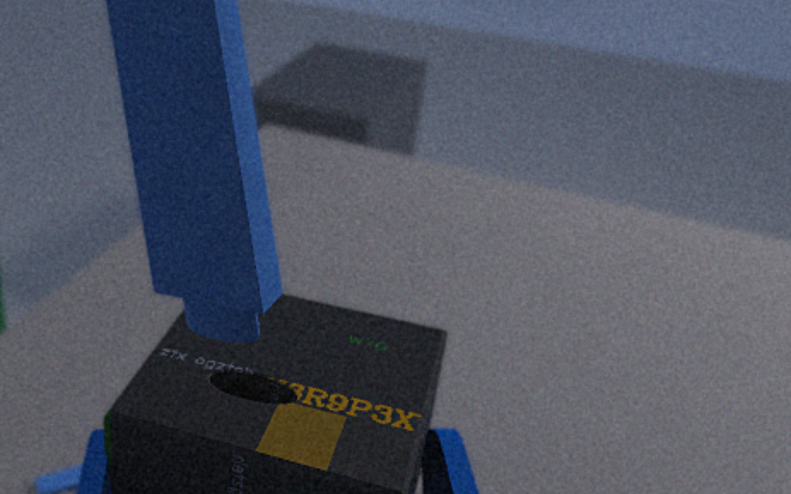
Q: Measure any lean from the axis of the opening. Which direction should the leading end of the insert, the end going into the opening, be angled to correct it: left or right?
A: left

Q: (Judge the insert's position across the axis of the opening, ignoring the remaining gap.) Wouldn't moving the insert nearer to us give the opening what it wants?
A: No

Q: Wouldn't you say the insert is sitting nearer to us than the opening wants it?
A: Yes

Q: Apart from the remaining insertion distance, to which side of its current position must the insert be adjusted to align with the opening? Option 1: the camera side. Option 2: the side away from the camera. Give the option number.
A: 2

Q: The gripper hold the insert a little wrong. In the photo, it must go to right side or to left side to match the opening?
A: Right side

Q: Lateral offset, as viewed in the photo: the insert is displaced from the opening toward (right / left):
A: Left

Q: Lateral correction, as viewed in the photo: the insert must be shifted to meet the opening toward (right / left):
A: Right

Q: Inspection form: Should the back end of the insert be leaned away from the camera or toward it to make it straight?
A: The back end should be leaned 3° toward the camera.

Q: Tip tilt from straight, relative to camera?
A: 3° toward the camera.

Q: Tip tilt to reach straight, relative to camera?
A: 3° away from the camera.

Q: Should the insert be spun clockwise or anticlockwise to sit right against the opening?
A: anticlockwise

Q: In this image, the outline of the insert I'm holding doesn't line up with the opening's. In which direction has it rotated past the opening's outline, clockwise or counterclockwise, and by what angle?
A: Clockwise, 10°.

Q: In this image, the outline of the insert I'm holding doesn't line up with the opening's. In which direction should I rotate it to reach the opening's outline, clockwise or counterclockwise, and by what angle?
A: Counterclockwise, 10°.
